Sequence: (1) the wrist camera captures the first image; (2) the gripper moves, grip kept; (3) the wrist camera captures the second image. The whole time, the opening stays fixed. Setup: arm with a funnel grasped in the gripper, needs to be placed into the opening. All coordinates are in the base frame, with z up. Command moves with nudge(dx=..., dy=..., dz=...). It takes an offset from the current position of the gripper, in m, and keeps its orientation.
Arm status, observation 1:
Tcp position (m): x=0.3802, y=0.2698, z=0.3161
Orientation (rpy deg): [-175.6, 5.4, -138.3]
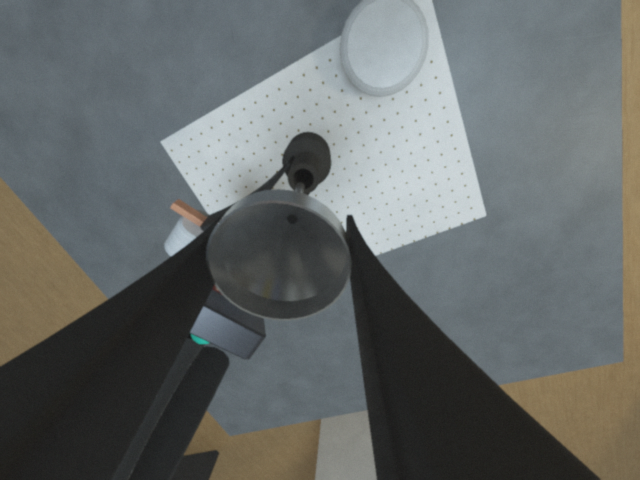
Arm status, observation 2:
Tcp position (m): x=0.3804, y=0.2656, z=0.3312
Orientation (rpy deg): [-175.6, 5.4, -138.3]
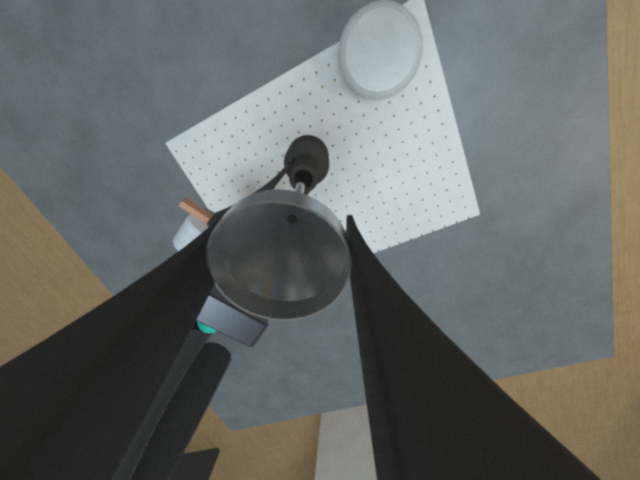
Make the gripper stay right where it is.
nudge(dx=0.0000, dy=0.0000, dz=0.0000)
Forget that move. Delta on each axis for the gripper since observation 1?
x=0.0002, y=-0.0042, z=0.0151
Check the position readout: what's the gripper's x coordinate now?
0.3804 m
